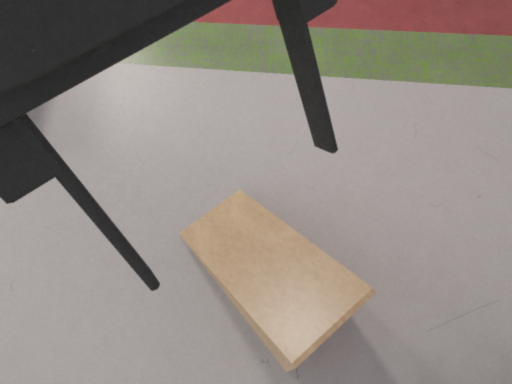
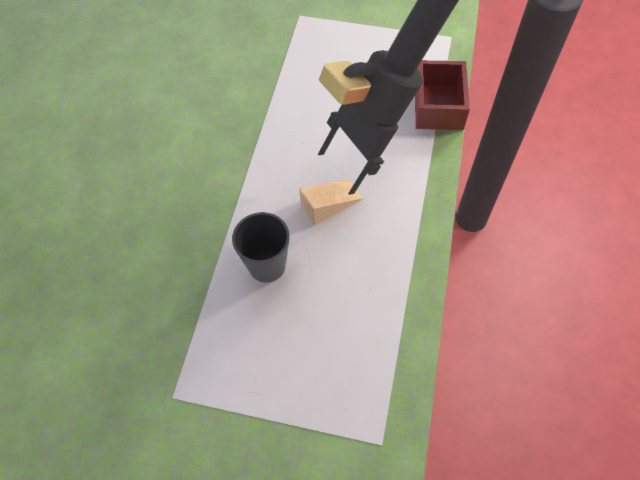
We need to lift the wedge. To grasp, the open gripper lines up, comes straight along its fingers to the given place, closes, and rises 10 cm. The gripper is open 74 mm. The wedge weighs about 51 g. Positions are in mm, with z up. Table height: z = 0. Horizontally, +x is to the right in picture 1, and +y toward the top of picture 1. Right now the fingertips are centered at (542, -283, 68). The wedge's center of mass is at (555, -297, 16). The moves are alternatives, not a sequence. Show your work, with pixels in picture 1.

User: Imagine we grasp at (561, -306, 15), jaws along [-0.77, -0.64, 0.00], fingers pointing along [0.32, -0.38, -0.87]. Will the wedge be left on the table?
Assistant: Open fingertips: (226, 364) and (351, 254)
Their height above the table: 15 mm
Way in: clear.
The fingers overlap it by 21 mm from their tips.
Width at the pads: 39 mm
Once gripped, the pads press on it head-on.
Weight: about 51 g
Center of mass: (278, 284)
The pads can hold that.
Answer: No.

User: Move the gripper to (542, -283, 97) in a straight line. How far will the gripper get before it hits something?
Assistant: Path of the gripper's tip: (245, 209) to (243, 166)
Height above the table: 68 mm to 97 mm
Nothing is in the way.
Answer: All the way

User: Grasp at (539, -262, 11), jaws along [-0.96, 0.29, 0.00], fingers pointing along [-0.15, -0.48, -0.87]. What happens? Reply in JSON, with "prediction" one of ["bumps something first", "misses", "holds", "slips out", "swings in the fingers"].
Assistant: Open fingertips: (176, 198) and (316, 238)
Their height above the table: 11 mm
Way in: clear.
The fingers overlap it by 9 mm from their tips.
They meet a corner or a slope.
That's too steep for friction to hold.
Answer: {"prediction": "slips out"}

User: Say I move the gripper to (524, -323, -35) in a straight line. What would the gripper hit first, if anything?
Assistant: Path of the gripper's tip: (245, 209) to (218, 355)
Height above the table: 68 mm to -35 mm
After 46 mm, a finger hits the wedge at (290, 227).
Answer: The wedge

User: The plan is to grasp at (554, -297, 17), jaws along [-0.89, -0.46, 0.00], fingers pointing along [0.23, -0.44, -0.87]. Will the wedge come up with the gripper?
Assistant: Open fingertips: (200, 324) and (345, 247)
Their height above the table: 17 mm
Way in: clear.
The fingers overlap it by 15 mm from their tips.
Width at the pads: 42 mm
Once gripped, the pads press on it about 10° from head-on.
Weight: about 51 g
Center of mass: (278, 284)
The pads can hold that.
Answer: Yes

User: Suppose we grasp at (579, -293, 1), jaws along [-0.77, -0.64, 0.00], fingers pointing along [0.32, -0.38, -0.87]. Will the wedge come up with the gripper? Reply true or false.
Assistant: Open fingertips: (267, 334) and (376, 237)
Their height above the table: 1 mm
Way in: a finger hits the wedge at (233, 289).
Answer: false

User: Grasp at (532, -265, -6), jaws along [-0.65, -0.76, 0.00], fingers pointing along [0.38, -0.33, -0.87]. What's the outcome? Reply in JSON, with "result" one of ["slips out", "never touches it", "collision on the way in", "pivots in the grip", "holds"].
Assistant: Open fingertips: (183, 287) and (276, 188)
Their height above the table: -6 mm
Way in: a finger hits the table at (166, 275).
Answer: {"result": "collision on the way in"}

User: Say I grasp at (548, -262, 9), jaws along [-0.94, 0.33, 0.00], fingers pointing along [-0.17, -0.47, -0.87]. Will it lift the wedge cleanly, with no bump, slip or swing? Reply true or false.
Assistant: Open fingertips: (193, 197) and (331, 242)
Their height above the table: 9 mm
Way in: clear.
The fingers overlap it by 9 mm from their tips.
They meet a corner or a slope.
That's too steep for friction to hold.
Answer: false
